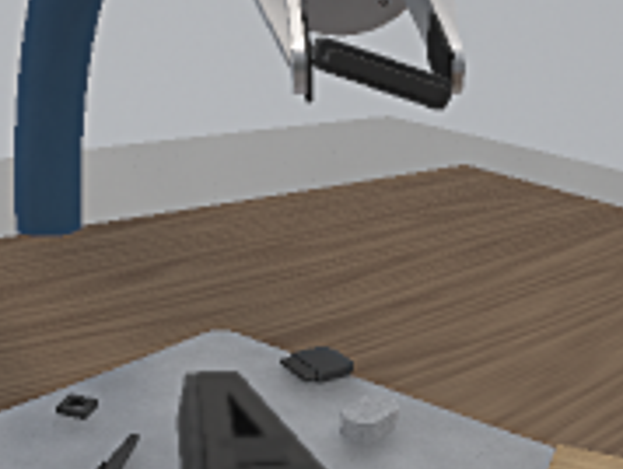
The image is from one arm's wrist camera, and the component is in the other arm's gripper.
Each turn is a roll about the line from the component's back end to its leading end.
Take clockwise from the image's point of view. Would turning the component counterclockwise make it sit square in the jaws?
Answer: yes

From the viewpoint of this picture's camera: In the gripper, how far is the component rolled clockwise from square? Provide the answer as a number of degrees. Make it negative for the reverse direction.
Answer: 19
